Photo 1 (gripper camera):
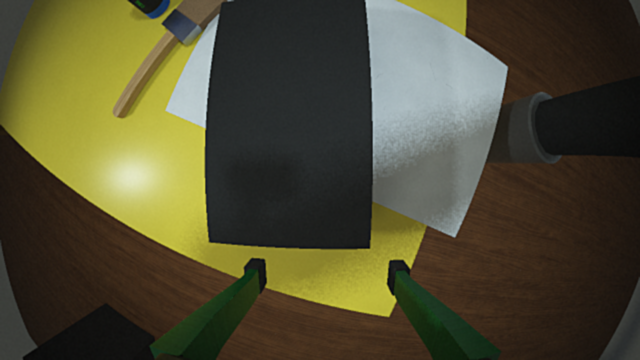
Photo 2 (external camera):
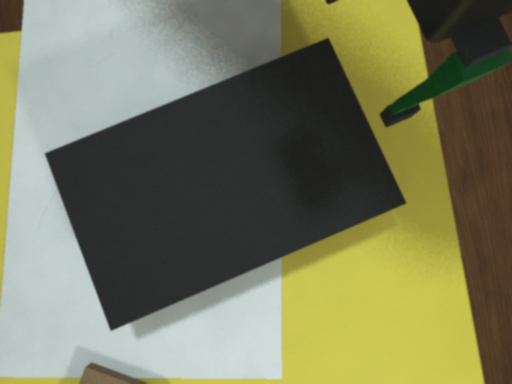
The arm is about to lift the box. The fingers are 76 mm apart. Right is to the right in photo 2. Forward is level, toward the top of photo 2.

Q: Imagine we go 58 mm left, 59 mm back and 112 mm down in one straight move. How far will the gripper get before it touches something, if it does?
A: About 43 mm
